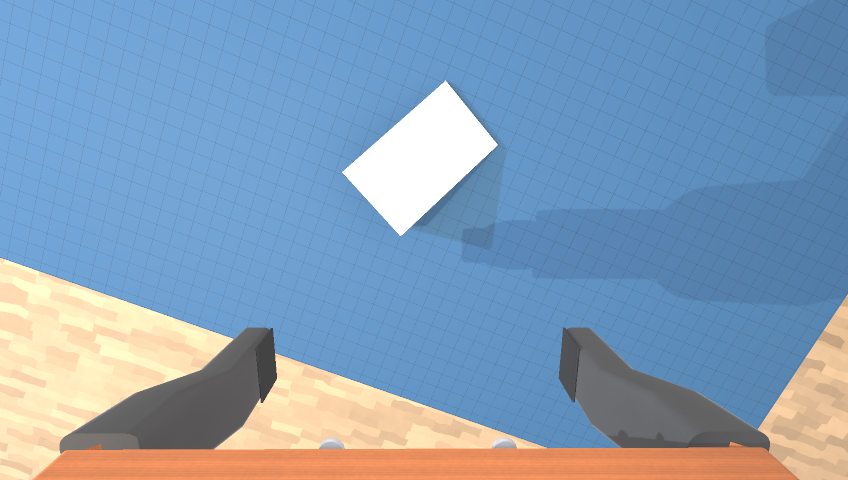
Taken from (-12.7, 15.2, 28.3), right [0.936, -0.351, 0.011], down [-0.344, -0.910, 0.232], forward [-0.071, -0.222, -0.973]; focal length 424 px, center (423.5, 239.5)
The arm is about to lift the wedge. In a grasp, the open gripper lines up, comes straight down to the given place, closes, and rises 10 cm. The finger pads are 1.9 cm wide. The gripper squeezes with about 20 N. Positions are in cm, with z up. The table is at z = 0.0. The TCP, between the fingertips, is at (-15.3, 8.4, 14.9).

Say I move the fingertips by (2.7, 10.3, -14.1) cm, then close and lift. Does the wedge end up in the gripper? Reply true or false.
false
